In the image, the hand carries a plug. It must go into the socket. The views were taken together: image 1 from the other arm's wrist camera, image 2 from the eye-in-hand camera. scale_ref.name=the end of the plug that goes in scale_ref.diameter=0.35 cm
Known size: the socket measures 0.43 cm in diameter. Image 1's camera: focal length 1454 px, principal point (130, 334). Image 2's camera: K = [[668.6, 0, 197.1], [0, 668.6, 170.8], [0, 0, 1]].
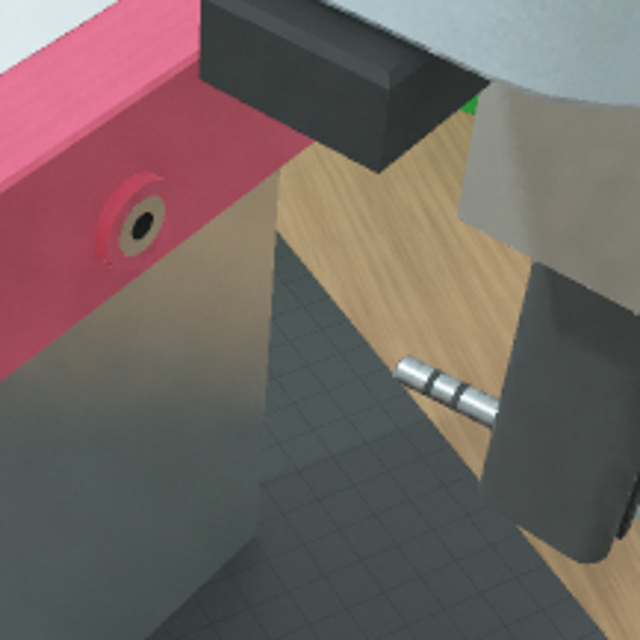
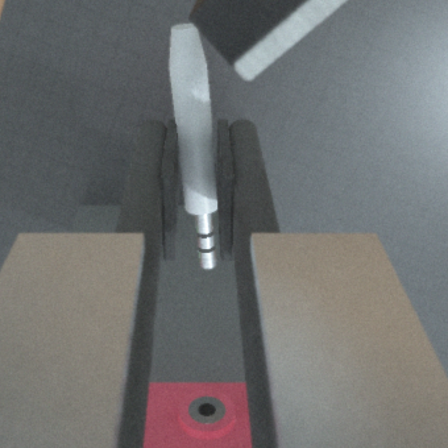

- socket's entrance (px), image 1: (142, 225)
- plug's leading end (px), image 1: (399, 366)
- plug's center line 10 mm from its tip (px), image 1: (474, 404)
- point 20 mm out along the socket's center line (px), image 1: (257, 296)
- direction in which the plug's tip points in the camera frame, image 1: [-0.79, -0.43, 0.44]
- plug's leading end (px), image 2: (208, 265)
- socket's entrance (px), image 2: (206, 409)
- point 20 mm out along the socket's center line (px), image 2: (207, 341)
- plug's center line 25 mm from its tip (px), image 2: (197, 156)
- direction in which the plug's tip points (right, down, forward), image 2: [0.09, 0.91, 0.41]
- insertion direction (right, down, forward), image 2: [0.00, 0.91, 0.41]
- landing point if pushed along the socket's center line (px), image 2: (207, 418)
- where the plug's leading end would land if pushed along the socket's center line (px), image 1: (141, 211)
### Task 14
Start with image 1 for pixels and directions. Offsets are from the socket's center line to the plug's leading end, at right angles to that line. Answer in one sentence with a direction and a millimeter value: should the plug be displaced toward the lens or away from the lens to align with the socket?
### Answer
It should be displaced 2.1 mm away from the lens.
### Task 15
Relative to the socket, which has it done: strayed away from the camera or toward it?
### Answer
toward
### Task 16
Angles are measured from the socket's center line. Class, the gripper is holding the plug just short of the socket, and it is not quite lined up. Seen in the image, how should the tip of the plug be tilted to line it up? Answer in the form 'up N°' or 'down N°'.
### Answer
up 4°
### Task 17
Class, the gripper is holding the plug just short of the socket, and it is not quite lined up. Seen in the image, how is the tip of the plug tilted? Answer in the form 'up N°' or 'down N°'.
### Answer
down 4°
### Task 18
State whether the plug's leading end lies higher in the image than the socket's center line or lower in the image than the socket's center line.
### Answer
higher
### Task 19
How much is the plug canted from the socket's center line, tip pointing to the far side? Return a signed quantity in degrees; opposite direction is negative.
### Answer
-3
